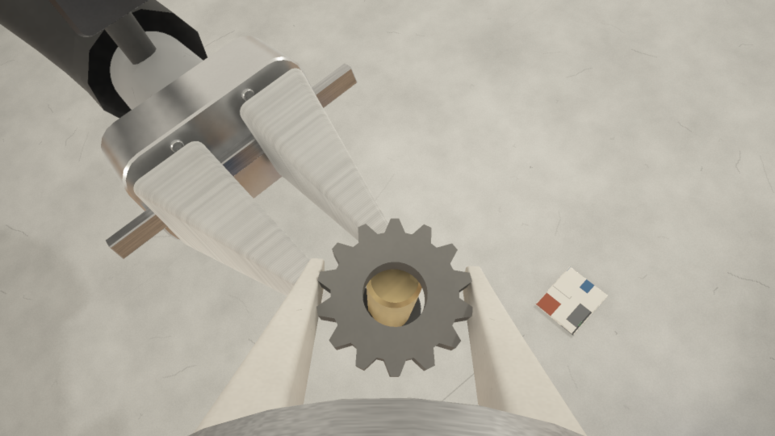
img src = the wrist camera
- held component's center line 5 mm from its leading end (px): [394, 295]
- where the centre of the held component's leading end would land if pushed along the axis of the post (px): [393, 302]
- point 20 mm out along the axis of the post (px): [398, 258]
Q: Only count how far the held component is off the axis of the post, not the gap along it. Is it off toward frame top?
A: No
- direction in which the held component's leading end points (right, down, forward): [-0.02, 0.31, 0.95]
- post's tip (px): [394, 278]
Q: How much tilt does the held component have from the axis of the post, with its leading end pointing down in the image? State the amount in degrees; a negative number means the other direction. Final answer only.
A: 0
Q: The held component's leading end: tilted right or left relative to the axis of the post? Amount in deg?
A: 0°
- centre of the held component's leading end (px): [393, 299]
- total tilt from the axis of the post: 0°
